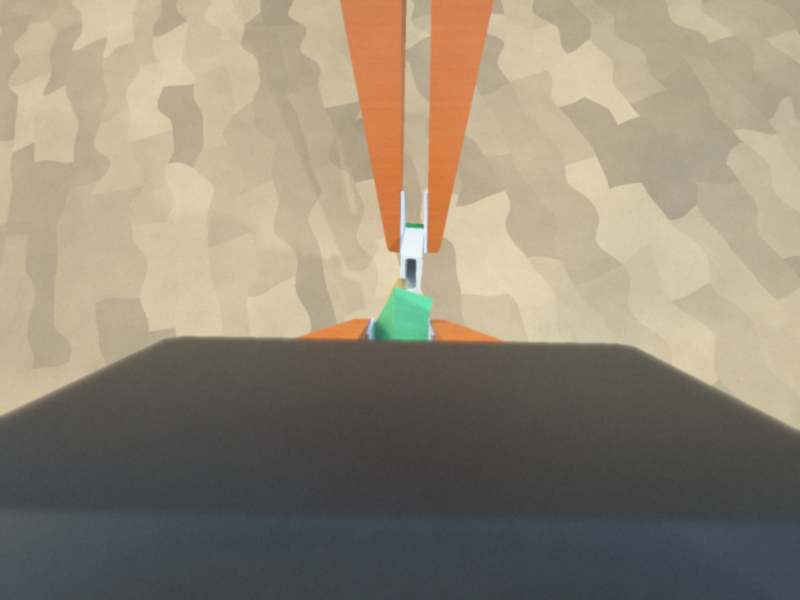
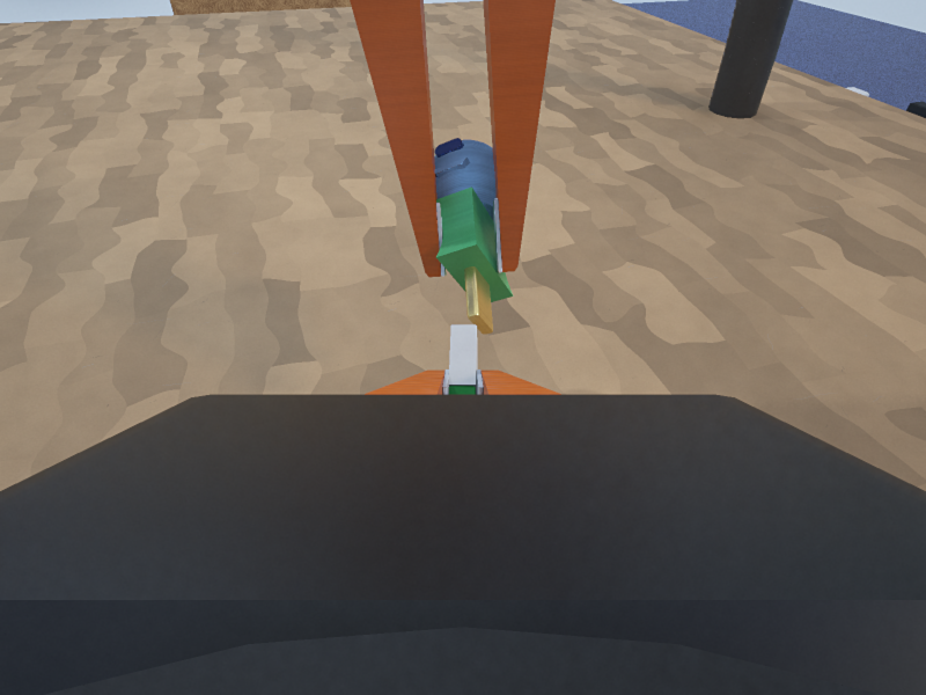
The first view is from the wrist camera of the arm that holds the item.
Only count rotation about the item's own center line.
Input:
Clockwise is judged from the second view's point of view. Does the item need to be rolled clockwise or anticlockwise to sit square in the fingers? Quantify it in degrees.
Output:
Clockwise, 22 degrees
